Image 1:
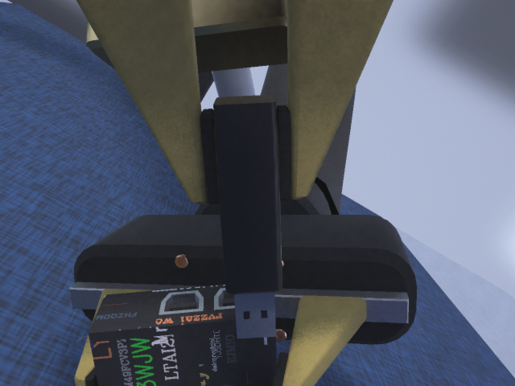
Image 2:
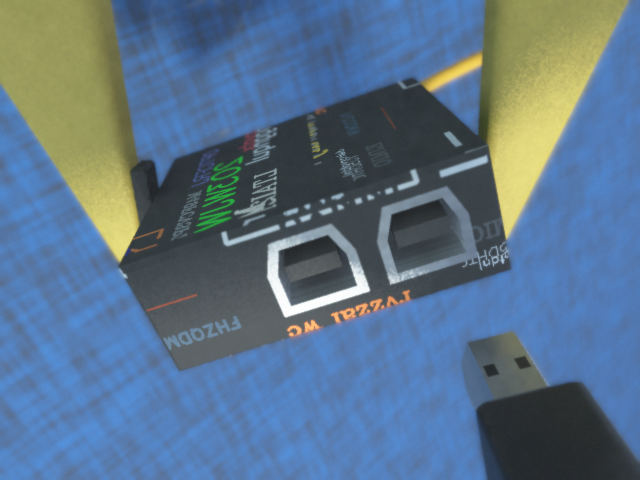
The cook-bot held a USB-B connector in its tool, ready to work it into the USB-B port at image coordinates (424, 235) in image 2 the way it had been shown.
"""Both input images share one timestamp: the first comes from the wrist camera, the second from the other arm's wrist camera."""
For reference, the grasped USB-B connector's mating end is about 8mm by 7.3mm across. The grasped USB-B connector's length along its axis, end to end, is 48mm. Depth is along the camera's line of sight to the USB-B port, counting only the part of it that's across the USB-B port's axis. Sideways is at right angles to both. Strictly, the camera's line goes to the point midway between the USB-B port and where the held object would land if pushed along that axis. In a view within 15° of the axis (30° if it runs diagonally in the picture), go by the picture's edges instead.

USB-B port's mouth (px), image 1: (235,297)
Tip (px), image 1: (256,327)
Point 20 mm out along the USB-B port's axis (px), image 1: (230,223)
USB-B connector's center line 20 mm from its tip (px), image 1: (251,242)
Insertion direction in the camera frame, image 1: [0.04, 0.95, 0.32]
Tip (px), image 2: (492,358)
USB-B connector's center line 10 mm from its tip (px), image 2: (524,418)
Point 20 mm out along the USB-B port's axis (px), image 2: (481,345)
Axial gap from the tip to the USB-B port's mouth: 2.9 mm
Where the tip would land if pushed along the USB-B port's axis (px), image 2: (485,343)
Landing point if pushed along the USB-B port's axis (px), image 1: (256,339)

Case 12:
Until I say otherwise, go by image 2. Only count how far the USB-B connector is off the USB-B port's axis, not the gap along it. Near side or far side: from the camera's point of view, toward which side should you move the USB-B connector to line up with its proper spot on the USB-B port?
Near side

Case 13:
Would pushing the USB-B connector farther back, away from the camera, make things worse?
Yes

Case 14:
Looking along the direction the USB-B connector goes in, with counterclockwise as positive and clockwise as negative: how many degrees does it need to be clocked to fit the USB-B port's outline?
4°

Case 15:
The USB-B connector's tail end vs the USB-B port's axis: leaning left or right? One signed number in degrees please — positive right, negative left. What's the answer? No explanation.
0

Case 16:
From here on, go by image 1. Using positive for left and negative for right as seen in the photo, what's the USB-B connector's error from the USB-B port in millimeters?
-4.4 mm
